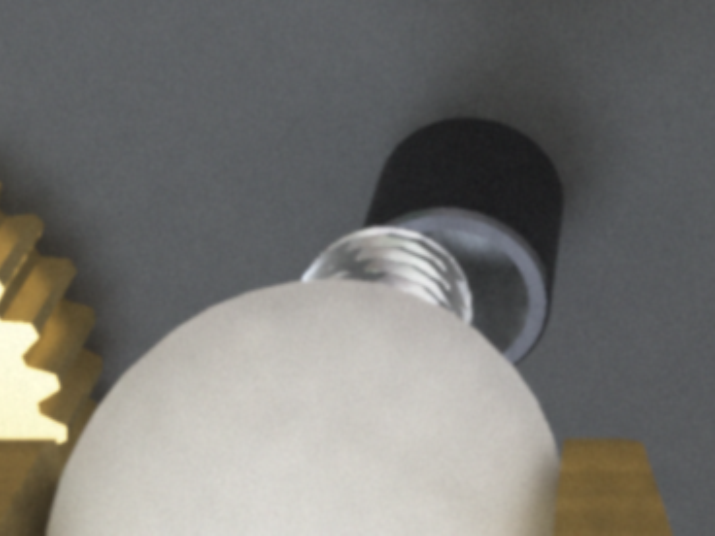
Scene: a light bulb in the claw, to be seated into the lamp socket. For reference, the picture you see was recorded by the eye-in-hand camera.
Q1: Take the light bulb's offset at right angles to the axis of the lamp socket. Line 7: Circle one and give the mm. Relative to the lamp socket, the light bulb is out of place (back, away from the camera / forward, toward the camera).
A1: Forward, toward the camera, 7.0 mm
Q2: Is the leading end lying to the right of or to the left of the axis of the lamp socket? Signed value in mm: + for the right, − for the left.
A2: -4.2
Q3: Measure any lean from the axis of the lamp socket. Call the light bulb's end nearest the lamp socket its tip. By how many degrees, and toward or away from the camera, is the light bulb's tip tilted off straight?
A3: 10 degrees, away from the camera.
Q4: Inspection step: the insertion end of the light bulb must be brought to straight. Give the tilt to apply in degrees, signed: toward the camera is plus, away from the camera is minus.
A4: 10°
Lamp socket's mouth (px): (447, 301)
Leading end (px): (386, 304)
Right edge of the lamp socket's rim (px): (527, 318)
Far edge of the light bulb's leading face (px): (367, 381)
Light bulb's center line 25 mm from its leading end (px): (322, 517)
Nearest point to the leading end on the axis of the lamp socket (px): (425, 400)
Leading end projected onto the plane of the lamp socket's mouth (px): (413, 211)
